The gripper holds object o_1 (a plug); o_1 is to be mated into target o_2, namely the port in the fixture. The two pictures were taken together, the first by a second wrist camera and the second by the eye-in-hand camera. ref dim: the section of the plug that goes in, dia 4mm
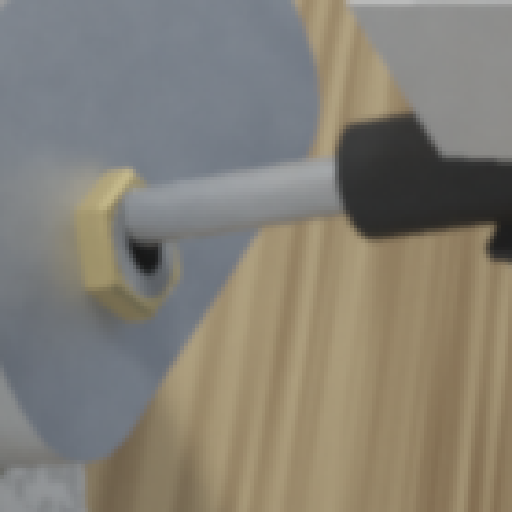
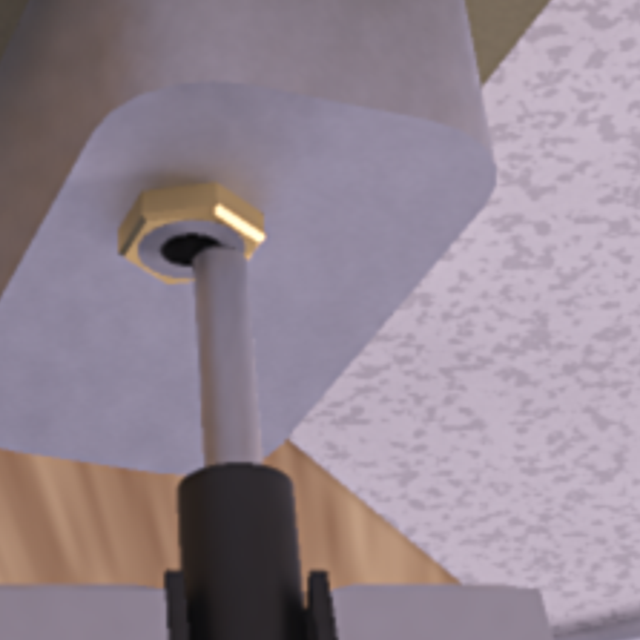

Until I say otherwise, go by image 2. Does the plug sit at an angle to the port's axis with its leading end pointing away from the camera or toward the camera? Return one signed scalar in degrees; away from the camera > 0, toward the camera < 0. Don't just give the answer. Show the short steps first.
If it were straight, the plug would be seen about 58° from end-on
It's seen about 58° from end-on
Its back end leans 58 - 58 = 0°
So: 0
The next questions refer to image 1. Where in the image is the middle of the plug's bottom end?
[133, 218]
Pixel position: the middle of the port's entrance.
[144, 243]
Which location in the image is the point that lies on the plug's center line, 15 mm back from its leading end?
[322, 188]
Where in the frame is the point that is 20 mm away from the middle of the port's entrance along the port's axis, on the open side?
[403, 203]
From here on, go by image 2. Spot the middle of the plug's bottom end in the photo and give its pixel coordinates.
[219, 255]
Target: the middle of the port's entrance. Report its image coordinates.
[191, 249]
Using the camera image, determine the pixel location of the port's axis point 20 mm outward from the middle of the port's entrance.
[204, 513]
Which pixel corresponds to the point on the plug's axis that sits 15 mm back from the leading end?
[232, 447]
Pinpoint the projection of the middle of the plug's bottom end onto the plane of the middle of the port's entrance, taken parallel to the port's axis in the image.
[219, 253]
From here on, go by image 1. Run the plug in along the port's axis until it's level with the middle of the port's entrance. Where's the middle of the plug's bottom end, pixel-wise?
[131, 218]
